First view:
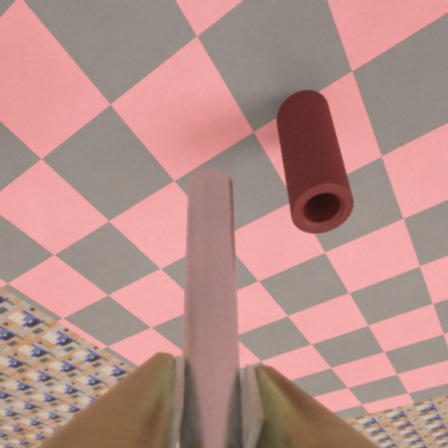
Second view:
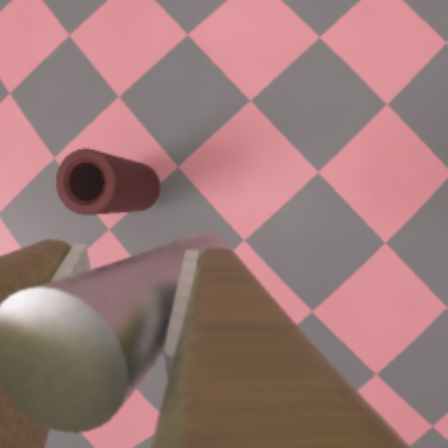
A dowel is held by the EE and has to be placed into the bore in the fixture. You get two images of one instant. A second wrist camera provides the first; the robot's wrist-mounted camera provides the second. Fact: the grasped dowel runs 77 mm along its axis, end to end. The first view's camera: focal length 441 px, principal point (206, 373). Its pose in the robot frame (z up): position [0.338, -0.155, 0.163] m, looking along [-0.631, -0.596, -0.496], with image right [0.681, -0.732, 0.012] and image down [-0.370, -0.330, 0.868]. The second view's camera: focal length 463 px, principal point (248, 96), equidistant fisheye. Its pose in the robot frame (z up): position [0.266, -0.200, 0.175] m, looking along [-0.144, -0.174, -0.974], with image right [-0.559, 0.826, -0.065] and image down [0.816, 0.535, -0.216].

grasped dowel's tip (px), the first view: (210, 187)
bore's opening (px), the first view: (322, 211)
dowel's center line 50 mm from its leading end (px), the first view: (210, 361)
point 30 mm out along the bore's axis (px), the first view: (337, 284)
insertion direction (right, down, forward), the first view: [-0.01, -0.87, 0.50]
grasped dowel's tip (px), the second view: (206, 255)
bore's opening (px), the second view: (84, 181)
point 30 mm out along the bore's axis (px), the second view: (32, 175)
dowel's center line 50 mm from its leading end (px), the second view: (150, 296)
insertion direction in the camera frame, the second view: [0.07, 0.22, 0.97]
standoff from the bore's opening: 18.1 mm
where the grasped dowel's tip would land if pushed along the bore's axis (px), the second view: (216, 247)
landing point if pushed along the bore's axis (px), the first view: (209, 143)
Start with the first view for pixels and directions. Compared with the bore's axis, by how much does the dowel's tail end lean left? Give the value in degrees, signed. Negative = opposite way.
+1
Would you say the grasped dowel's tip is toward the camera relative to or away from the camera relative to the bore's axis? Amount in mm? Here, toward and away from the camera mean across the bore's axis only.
toward, 30.2 mm
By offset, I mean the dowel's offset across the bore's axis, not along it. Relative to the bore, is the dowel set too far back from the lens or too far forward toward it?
Too far forward toward the lens, 30.2 mm.
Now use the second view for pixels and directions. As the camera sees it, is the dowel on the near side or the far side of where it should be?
the near side
